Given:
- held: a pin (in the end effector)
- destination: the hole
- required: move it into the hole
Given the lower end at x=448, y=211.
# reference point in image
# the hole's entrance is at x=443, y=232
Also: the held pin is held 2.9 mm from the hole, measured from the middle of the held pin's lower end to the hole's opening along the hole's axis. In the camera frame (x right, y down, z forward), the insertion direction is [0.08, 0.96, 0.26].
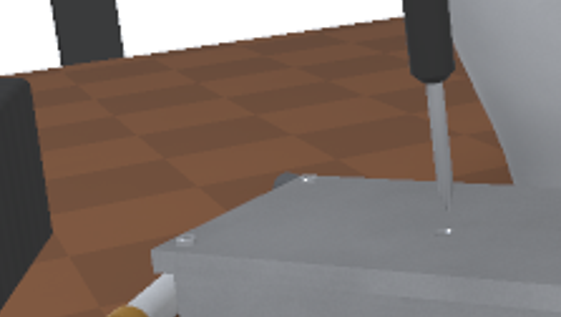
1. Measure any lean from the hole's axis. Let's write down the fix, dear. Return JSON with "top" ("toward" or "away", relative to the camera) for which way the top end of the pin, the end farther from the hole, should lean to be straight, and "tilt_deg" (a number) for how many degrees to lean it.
{"top": "away", "tilt_deg": 6}
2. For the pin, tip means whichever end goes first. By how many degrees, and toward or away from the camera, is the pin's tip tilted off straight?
6 degrees, away from the camera.
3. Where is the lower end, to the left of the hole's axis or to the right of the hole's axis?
Right
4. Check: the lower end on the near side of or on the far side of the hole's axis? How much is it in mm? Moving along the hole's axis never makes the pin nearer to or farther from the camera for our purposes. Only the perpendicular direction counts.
5 mm to the far side
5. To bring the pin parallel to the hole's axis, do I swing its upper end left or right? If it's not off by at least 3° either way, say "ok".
ok
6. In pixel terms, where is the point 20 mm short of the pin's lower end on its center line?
x=438, y=124
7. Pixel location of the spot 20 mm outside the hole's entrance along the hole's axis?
x=435, y=140
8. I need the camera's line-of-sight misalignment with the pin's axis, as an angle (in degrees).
67
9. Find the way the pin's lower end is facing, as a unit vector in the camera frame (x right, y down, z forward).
[0.09, 0.93, 0.37]
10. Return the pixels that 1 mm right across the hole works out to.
4.7
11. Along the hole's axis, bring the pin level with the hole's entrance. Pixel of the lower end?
x=449, y=224
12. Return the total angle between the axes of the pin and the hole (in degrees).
7
